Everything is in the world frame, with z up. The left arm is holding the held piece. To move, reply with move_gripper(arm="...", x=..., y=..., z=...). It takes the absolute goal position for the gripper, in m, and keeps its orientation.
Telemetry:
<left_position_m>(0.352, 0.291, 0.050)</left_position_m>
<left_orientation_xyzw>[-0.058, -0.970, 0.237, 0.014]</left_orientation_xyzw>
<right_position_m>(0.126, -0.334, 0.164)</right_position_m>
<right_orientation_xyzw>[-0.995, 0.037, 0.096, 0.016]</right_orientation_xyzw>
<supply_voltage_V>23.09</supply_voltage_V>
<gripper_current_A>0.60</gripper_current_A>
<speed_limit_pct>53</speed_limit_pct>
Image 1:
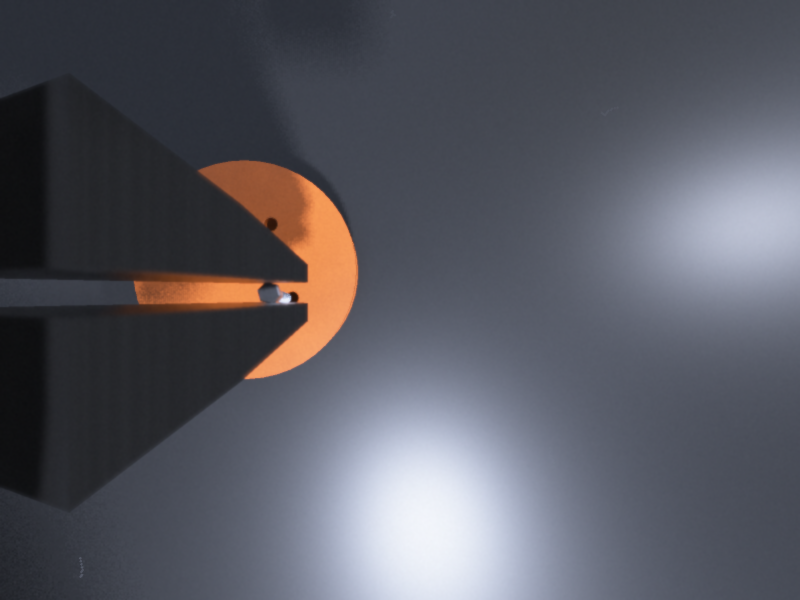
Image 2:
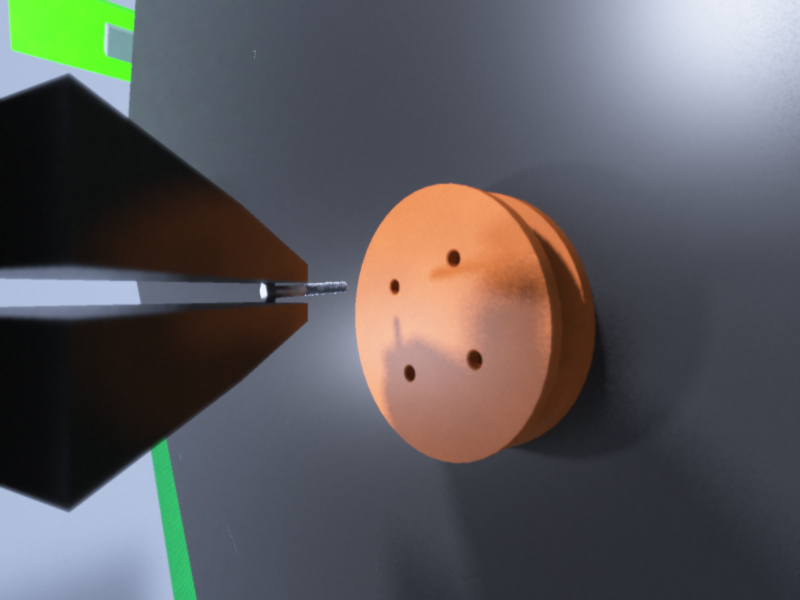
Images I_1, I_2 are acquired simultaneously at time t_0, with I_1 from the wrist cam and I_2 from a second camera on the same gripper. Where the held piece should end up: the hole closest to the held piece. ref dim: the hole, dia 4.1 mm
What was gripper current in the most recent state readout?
0.60 A
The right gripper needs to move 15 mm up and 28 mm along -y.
move_gripper(arm="right", x=0.126, y=-0.362, z=0.179)
